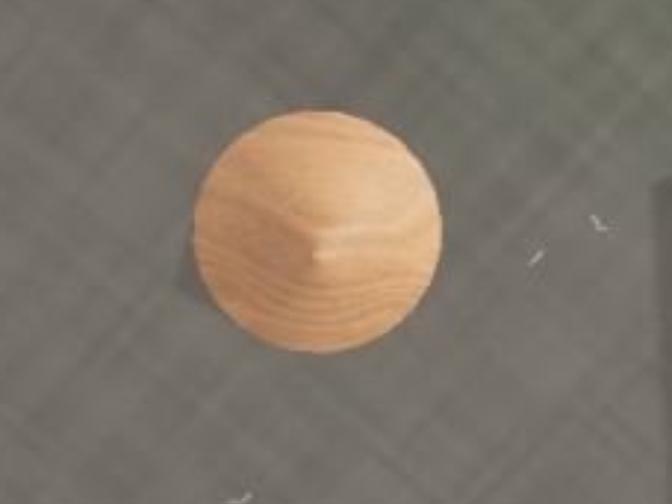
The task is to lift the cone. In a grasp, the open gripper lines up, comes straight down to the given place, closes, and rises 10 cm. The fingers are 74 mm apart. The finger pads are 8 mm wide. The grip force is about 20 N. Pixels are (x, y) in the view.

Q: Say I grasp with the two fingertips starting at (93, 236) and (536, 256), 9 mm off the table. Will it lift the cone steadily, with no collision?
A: No
